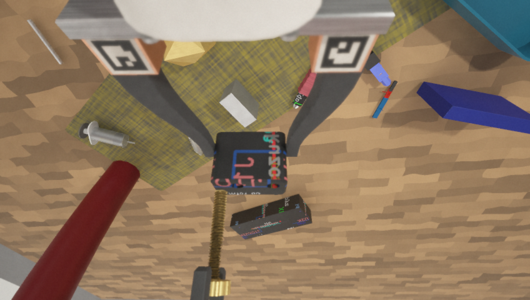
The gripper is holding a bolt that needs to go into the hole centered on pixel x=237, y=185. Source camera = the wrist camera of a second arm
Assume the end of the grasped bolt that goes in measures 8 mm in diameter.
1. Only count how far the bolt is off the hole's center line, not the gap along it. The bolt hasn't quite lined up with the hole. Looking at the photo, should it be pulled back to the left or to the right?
It should be pulled back to the right.
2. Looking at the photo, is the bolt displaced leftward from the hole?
Yes
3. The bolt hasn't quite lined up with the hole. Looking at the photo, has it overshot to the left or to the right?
It has overshot to the left.
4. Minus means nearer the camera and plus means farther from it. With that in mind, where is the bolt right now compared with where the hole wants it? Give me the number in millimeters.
+3.8 mm
